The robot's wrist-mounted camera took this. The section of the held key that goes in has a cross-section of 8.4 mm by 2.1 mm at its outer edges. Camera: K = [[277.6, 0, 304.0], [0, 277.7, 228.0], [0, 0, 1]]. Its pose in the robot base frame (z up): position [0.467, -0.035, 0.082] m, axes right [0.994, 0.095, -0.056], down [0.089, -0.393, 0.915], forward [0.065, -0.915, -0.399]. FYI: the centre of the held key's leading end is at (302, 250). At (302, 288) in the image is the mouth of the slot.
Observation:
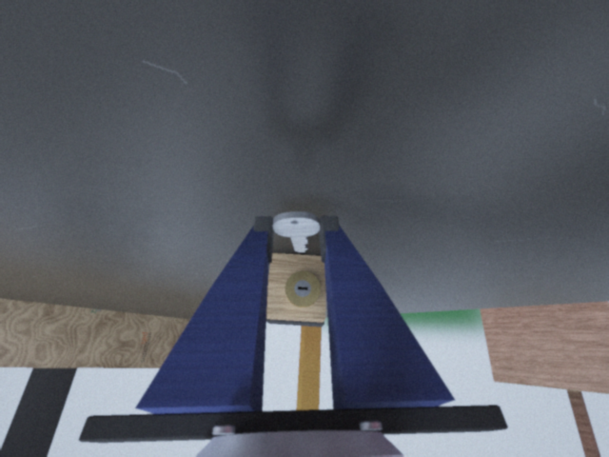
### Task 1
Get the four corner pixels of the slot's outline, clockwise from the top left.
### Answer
(297, 286), (308, 287), (307, 290), (297, 289)

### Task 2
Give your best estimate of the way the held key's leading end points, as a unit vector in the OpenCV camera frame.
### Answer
[0.08, 0.41, 0.91]

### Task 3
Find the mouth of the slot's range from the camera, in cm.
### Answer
24.7 cm

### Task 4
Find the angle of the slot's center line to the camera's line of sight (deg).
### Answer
11

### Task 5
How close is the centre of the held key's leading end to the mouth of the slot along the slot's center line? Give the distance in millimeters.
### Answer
Can't tell exactly from nearly end-on: about 81 to 106 mm. A look from the side would help.

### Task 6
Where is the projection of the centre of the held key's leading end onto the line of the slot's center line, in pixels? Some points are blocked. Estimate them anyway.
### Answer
(305, 258)

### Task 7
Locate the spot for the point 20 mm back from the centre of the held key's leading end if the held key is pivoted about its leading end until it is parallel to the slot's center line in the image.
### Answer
(303, 238)

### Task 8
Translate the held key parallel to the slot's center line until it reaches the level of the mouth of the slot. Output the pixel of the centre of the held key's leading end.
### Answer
(300, 283)

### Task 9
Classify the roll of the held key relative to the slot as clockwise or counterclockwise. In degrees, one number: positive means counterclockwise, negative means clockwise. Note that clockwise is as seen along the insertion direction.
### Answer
4

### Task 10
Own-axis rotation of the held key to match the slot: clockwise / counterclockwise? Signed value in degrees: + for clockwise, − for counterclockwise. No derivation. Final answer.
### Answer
4

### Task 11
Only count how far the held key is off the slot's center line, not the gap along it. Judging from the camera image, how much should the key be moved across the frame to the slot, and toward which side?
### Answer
1.7 mm toward the right

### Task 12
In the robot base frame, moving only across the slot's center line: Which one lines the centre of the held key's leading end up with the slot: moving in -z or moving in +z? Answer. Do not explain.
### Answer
+z

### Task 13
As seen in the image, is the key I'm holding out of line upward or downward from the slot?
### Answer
upward

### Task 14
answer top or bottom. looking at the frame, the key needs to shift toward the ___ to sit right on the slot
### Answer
bottom

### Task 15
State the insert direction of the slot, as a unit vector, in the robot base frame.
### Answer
[0.07, -1.00, 0.00]

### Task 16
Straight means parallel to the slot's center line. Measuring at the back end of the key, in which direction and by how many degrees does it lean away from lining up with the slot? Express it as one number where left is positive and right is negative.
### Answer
+6°

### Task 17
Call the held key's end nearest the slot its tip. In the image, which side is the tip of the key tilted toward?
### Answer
Right

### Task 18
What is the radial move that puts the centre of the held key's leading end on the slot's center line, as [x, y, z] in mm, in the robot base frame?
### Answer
[1.9, 0.1, 4.6]
